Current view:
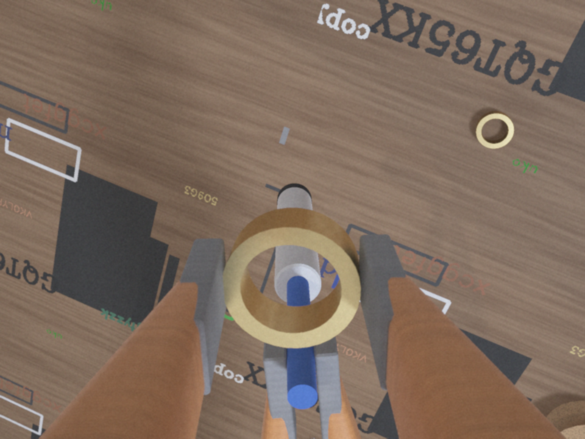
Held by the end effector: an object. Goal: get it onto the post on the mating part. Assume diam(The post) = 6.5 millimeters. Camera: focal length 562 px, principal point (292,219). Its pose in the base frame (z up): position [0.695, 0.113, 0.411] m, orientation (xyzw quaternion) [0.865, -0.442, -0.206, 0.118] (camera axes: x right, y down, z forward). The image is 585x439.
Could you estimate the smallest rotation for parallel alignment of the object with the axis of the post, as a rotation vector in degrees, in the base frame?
[4, 4, 0]
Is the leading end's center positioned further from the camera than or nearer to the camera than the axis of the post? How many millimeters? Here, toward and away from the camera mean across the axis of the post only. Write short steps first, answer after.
Leading end at (294,266), post at (302,397)
Gap along the axis ≈ 1.2 mm
Pushed straight on, it lands at (294,263)
Its miss has a component of 133.5 px nearer to the camera
Scale that way ≈ 4.17 px/mm
Offset = 133.5 / 4.17 = 32.0 mm
So: 32.0 mm nearer
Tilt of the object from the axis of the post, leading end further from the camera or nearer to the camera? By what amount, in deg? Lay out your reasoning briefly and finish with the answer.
Leading end at (294,266)
10 mm back along its center line: (290,293)
If it were straight, that would be at (295,292)
The difference has a component of 1.0 px further from the camera
At about 5.04 px/mm, that's 1.0 / 5.04 = 0.2 mm
Its rear end leans asin(0.2 / 10) = 1° that way, so its leading end points nearer to the camera
So: 1° nearer
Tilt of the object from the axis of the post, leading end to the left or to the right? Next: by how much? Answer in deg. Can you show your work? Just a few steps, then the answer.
Leading end at (294,266)
10 mm back along its center line: (290,293)
If it were straight, that would be at (295,292)
The difference has a component of 5.1 px to the left
At about 5.76 px/mm, that's 5.1 / 5.76 = 0.9 mm
Its rear end leans asin(0.9 / 10) = 5° that way, so its leading end points to the right
So: 5° right
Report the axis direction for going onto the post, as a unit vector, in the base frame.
[-0.16, 0.21, -0.96]
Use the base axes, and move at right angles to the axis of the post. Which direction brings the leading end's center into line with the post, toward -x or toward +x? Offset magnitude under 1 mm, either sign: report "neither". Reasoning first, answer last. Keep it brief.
Move to the right ≈ 0.6 mm, along [0.55, -0.79, -0.26]
Move further from the camera ≈ 32.0 mm, along [-0.82, -0.57, 0.01]
x: 0.6 × 0.55 + 32.0 × -0.82 = -25.9 mm
So: -x
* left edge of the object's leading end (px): (231,265)
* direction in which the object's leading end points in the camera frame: [0.08, -0.40, 0.91]
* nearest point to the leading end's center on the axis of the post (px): (302,400)
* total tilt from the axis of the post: 5°
